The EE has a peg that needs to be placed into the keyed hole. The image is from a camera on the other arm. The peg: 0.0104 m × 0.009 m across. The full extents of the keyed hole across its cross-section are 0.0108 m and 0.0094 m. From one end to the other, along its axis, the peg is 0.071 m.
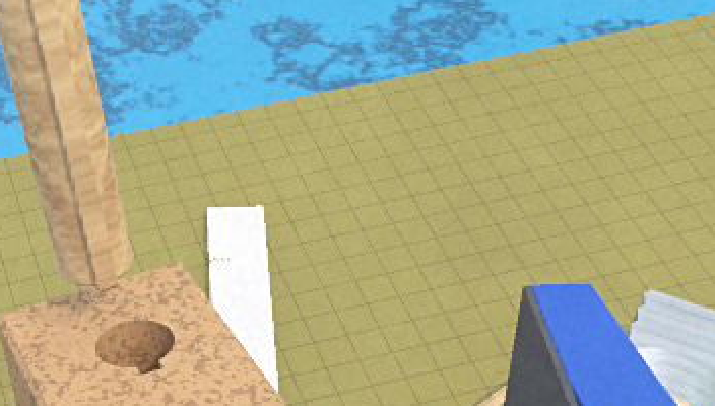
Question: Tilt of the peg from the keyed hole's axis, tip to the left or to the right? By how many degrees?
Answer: 3° right

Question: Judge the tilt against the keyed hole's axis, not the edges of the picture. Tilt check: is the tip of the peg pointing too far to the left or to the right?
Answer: right

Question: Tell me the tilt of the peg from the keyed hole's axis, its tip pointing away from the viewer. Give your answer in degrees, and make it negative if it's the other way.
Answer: -1

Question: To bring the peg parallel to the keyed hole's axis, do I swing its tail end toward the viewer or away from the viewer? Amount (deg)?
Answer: 1° toward

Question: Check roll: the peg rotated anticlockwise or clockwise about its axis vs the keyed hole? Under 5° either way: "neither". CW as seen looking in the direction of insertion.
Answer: neither

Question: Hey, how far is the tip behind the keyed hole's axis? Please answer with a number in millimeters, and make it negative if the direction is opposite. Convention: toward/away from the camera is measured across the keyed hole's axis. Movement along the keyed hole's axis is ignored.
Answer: 6.8

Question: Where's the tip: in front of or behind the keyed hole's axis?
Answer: Behind

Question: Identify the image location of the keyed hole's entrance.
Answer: x=134, y=343

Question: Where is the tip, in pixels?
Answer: x=96, y=268

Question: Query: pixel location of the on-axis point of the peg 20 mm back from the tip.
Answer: x=60, y=112

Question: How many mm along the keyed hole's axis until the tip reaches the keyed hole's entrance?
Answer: 6.7 mm

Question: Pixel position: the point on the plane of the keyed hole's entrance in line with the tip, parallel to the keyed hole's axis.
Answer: x=104, y=314
